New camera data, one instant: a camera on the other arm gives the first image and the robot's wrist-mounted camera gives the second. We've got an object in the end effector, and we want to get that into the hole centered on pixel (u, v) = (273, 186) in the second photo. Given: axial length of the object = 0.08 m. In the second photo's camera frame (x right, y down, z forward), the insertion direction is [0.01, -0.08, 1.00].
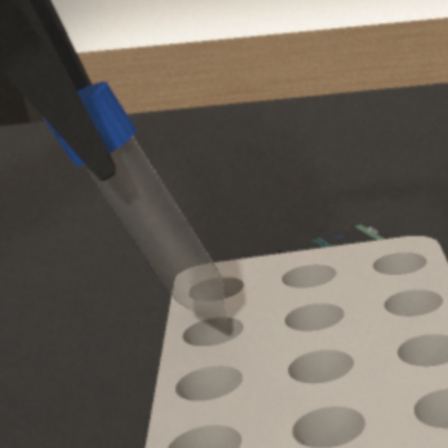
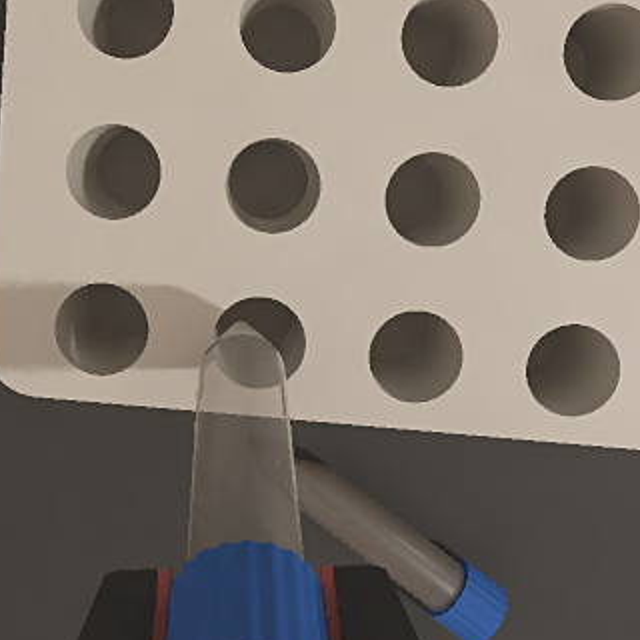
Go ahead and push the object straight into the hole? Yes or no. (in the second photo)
No. Swing the object's rear end 19.7° toward the top of the picture, pivoting on its leading end. Shift the object 6.4 mm to the right and 28.9 mm toward the top of the picture. Then guide it straight in.

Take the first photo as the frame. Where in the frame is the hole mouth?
(314, 316)

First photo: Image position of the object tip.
(221, 322)

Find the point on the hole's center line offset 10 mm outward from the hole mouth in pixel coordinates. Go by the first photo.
(310, 288)

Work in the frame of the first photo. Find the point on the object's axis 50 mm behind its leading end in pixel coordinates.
(134, 190)

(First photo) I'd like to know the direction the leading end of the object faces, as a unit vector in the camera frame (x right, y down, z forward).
[0.40, 0.77, 0.50]

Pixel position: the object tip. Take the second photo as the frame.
(240, 329)

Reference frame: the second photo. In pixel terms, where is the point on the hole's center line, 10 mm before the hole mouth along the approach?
(274, 188)

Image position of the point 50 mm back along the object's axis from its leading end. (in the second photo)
(244, 511)

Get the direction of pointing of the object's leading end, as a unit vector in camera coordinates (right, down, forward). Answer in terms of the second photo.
[-0.01, -0.41, 0.91]

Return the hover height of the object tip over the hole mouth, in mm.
0.8 mm

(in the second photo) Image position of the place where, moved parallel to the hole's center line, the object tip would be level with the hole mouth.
(240, 328)

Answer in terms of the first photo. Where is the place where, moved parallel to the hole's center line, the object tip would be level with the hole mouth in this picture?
(221, 324)
